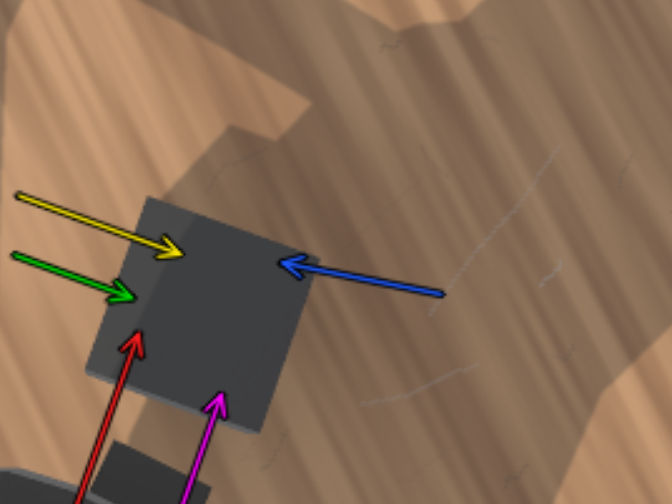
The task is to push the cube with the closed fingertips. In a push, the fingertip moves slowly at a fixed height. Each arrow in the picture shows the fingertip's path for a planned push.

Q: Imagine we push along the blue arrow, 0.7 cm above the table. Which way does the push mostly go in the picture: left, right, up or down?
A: left

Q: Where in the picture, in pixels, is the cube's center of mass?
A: (198, 318)

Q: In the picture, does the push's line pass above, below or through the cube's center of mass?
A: Above it

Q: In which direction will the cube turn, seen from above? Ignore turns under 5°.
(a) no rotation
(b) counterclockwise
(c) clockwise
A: b
